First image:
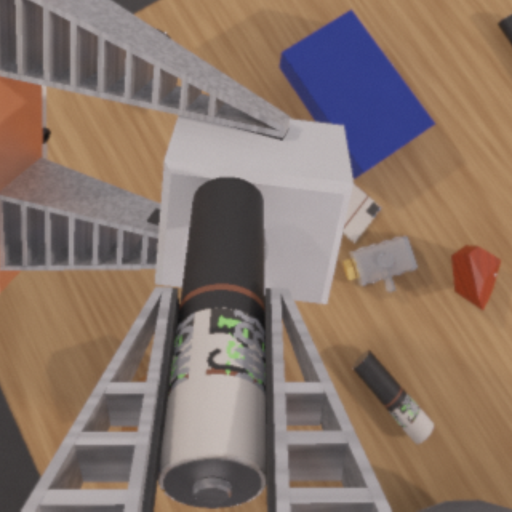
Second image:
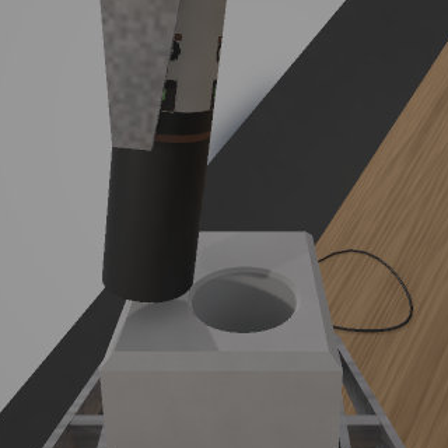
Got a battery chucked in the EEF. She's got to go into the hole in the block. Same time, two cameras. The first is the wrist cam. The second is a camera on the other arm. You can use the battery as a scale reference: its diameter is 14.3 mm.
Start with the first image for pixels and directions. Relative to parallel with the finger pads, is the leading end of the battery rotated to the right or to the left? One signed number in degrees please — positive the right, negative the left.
0.0
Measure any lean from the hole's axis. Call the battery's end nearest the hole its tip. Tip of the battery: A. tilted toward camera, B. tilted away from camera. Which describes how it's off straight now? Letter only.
A
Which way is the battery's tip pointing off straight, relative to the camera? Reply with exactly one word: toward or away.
toward
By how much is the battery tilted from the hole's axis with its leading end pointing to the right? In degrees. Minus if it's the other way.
-3.2
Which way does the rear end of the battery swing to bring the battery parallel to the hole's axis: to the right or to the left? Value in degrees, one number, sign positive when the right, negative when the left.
-3.2
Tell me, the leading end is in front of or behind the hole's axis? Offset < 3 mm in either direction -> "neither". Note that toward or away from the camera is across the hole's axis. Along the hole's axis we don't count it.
In front
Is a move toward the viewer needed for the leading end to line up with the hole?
No
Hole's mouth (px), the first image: [225, 249]
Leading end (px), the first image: [228, 201]
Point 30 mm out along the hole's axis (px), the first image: [210, 373]
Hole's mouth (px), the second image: [244, 296]
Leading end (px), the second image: [148, 279]
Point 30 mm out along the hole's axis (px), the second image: [243, 118]
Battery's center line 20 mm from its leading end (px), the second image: [159, 160]
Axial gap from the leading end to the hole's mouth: 0.35 cm
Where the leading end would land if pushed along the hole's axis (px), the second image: [149, 299]
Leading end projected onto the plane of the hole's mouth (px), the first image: [229, 191]
